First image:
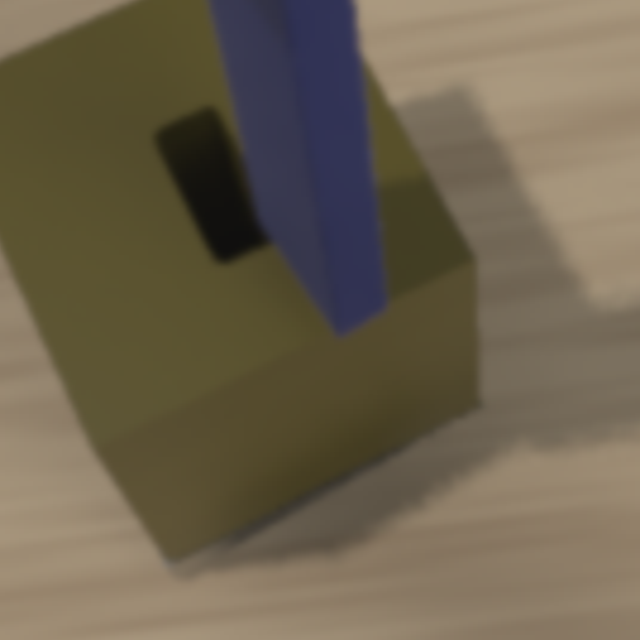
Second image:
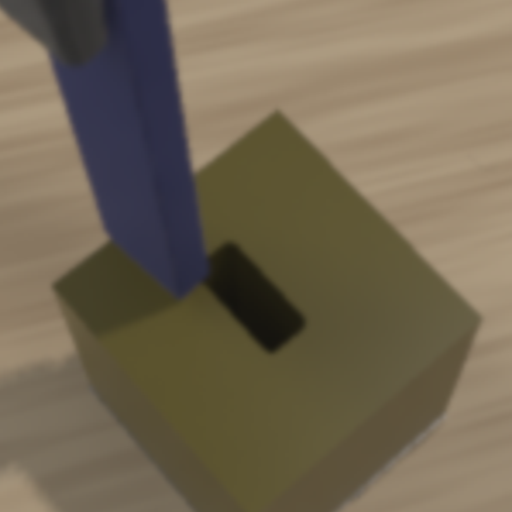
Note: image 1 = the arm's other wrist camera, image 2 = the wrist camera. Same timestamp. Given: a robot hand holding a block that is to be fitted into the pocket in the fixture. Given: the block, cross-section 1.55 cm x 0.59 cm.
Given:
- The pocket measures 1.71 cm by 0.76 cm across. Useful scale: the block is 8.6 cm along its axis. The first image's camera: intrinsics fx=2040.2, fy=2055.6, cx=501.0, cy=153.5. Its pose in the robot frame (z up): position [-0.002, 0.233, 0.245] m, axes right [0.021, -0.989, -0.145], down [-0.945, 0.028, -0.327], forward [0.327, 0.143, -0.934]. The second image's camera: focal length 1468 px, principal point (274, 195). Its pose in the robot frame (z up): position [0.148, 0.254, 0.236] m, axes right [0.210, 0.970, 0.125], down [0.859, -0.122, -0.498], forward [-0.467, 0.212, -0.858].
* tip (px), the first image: (322, 262)
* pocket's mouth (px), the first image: (216, 184)
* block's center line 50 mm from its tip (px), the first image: (282, 24)
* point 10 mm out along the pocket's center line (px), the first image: (203, 144)
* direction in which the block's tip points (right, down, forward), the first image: [-0.02, 0.42, 0.91]
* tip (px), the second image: (156, 251)
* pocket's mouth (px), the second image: (250, 296)
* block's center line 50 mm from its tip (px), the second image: (117, 88)
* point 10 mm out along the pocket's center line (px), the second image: (248, 270)
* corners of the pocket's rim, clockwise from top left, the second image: (189, 270), (231, 237), (311, 323), (269, 358)
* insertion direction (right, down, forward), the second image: [0.00, 0.40, 0.91]
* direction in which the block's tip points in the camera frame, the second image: [0.01, 0.39, 0.92]
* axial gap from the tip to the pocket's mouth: 2 mm
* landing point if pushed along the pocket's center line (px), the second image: (156, 255)
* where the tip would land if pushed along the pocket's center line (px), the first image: (324, 267)
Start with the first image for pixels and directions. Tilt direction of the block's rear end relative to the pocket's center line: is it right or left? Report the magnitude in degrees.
right, 1°
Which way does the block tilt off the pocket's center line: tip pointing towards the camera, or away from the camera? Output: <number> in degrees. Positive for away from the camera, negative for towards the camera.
-1
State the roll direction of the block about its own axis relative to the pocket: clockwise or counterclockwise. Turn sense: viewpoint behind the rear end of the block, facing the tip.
counterclockwise
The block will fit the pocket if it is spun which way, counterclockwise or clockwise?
clockwise
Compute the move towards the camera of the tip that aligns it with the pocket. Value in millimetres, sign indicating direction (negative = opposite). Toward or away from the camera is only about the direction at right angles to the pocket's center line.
-12
